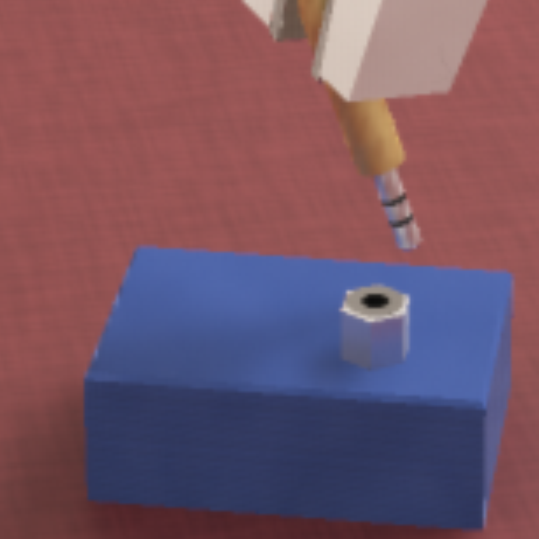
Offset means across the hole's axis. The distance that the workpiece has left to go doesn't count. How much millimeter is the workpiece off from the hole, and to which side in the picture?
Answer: 4.9 mm to the right
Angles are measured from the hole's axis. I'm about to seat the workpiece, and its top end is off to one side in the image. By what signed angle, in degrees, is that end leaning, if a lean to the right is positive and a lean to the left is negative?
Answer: -18°
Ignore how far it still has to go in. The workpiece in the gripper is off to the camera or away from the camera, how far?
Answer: Away from the camera, 15.0 mm.
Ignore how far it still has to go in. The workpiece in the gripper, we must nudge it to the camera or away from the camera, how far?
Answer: To the camera, 15.0 mm.
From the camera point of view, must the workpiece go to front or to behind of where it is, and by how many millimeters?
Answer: To front, 15.0 mm
